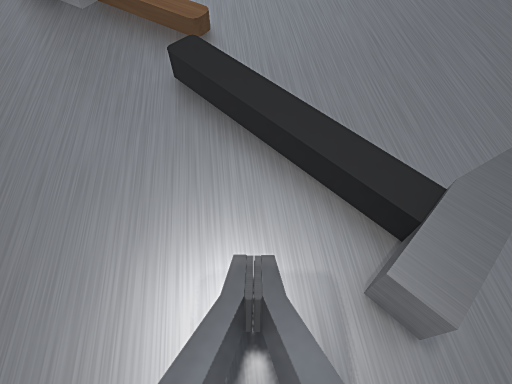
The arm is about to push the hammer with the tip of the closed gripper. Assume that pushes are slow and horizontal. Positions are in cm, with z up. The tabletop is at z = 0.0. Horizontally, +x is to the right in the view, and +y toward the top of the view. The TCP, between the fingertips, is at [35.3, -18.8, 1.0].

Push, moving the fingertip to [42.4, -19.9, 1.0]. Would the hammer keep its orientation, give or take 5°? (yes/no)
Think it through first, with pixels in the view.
The push goes from [253, 269] to [468, 302].
In the view, it goes mostly right.
The center of mass is at [429, 221].
The push's line passes below the center of mass.
Pushing right, below the center of mass, turns it counterclockwise.
Answer: no
